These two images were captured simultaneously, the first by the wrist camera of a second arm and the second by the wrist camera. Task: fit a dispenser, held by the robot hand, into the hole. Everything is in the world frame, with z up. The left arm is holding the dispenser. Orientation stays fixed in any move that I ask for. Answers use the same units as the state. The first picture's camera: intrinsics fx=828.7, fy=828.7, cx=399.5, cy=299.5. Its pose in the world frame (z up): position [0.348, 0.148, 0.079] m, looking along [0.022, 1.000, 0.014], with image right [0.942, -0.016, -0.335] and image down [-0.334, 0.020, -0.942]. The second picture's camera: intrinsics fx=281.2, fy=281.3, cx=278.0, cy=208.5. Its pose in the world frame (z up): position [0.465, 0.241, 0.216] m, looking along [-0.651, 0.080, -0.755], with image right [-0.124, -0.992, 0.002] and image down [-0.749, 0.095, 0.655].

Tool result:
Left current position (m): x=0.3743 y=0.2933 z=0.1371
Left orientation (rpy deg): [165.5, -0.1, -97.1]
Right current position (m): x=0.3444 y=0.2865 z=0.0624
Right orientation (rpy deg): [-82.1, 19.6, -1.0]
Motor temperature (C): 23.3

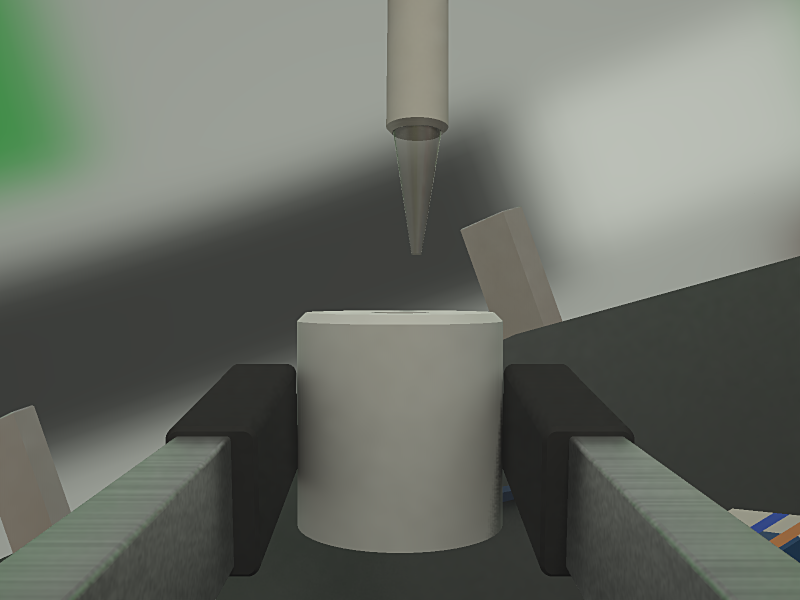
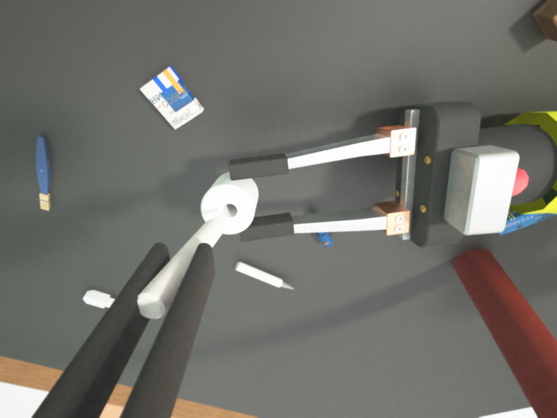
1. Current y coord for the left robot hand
0.2933 m

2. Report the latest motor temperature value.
23.3 C

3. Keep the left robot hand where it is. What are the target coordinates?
x=0.3743 y=0.2933 z=0.1371
